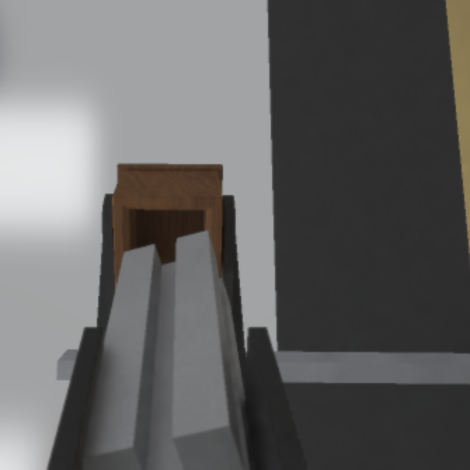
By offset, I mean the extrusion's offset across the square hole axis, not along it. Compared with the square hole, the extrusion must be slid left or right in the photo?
Left

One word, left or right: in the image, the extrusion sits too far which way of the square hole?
right

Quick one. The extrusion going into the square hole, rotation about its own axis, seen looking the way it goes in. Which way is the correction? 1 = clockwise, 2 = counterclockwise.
1

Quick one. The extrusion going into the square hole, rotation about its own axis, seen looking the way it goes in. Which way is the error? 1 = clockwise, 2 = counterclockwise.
2

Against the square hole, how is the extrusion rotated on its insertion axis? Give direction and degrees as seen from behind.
Anticlockwise 17°

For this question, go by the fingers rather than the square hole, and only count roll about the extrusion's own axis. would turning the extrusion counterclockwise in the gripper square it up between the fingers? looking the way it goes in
no

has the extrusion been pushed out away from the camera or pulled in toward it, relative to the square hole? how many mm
pulled in toward the camera, 2.6 mm

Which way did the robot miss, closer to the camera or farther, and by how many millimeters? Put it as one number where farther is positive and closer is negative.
-2.6 mm

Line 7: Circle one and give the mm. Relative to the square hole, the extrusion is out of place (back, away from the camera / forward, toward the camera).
Forward, toward the camera, 2.6 mm
